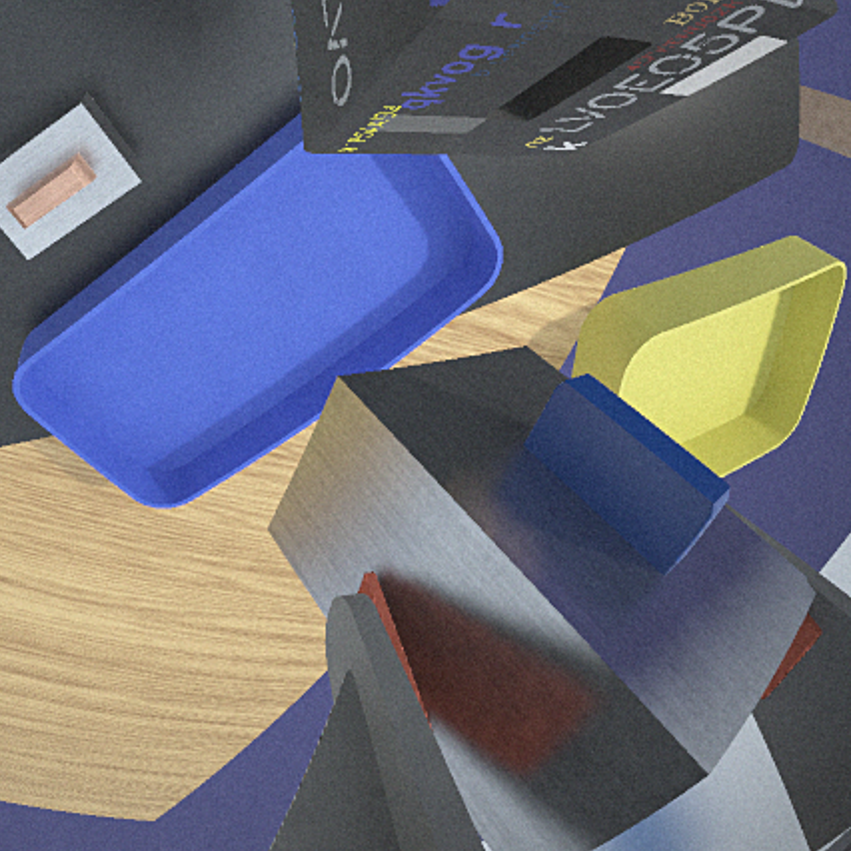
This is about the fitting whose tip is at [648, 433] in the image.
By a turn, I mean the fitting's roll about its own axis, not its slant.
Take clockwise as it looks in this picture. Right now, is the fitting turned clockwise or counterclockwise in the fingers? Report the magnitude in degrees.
counterclockwise, 20°
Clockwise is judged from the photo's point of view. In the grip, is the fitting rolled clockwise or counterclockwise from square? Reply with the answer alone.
counterclockwise
